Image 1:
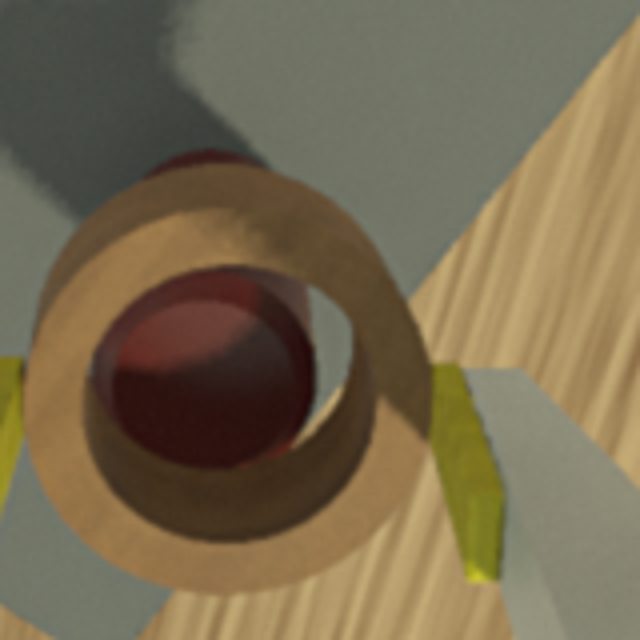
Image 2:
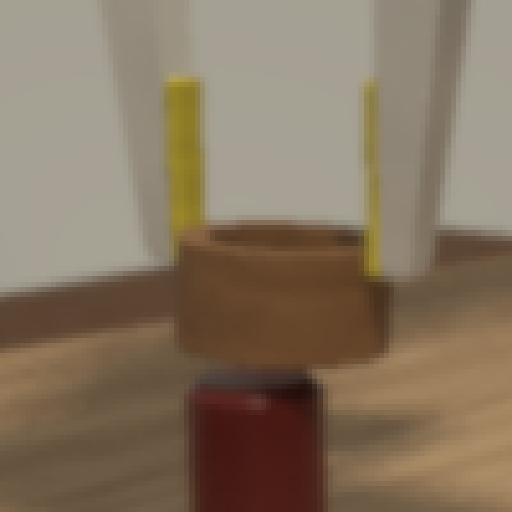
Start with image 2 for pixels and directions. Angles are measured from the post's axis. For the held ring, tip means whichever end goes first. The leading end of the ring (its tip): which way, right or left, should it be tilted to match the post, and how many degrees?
Right, 4°
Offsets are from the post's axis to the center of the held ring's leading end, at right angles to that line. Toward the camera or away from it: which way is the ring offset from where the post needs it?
Away
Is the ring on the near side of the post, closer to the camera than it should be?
No
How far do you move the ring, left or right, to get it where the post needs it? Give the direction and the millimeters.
4.0 mm left
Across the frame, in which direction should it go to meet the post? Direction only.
left
